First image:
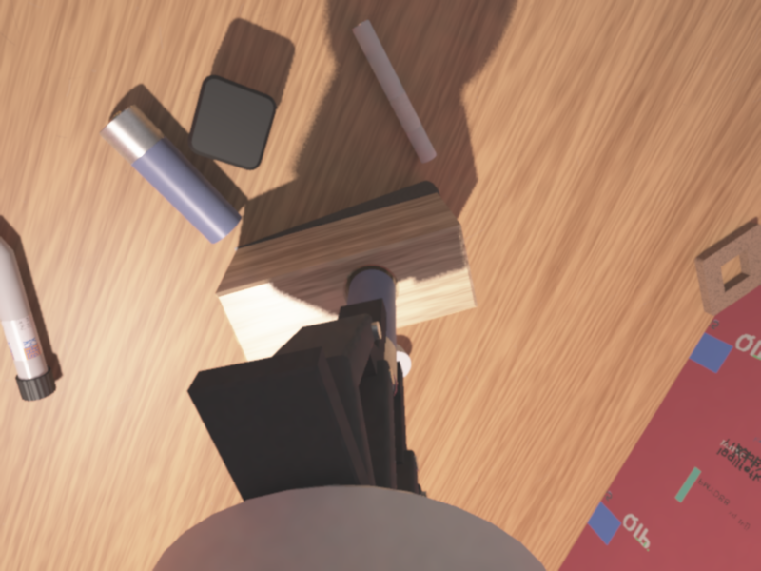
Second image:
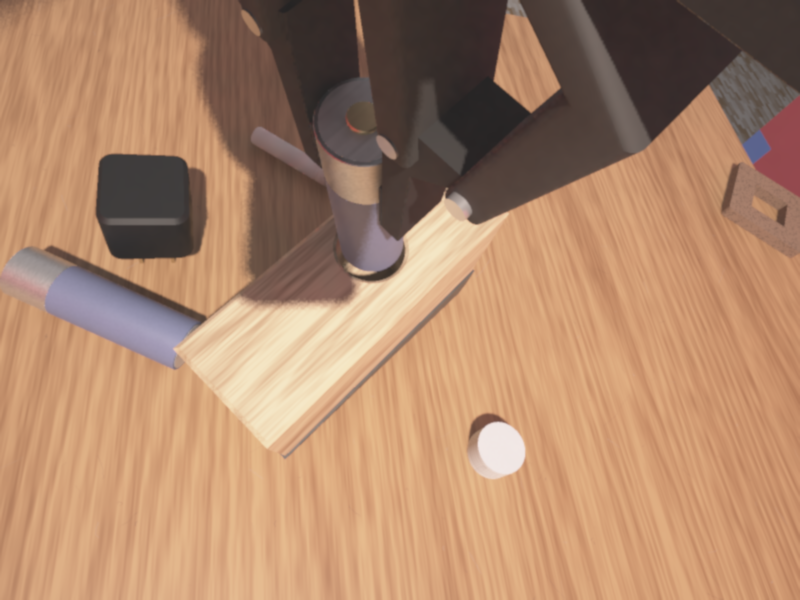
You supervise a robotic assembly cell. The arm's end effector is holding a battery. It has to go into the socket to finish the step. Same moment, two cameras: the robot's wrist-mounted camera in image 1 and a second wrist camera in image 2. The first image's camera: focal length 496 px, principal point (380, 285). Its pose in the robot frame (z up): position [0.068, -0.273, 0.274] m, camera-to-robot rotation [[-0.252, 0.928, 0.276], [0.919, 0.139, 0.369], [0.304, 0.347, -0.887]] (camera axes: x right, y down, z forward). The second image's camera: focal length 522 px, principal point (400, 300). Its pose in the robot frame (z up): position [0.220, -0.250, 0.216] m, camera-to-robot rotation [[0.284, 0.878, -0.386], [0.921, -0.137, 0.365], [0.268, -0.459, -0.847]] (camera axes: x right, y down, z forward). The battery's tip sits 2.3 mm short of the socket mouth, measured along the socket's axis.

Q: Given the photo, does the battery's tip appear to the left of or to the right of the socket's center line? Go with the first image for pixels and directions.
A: right
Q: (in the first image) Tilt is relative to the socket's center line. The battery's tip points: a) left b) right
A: b
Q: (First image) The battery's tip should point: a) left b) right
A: a
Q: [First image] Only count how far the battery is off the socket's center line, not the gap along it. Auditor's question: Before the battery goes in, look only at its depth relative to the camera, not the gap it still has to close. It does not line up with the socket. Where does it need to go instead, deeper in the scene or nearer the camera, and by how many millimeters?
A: Deeper in the scene, 1 mm
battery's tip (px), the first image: (372, 290)
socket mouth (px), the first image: (371, 290)
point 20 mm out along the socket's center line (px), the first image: (374, 310)
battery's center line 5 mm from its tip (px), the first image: (372, 295)
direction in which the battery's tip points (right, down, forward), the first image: [0.02, -0.44, 0.90]
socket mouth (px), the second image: (371, 247)
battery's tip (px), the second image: (371, 242)
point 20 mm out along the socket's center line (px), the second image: (375, 220)
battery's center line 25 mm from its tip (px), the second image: (369, 211)
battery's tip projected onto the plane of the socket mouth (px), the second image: (371, 245)
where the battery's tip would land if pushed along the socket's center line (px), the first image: (372, 288)
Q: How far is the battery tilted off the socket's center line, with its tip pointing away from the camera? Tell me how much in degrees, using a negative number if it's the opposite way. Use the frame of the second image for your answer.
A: 4.5
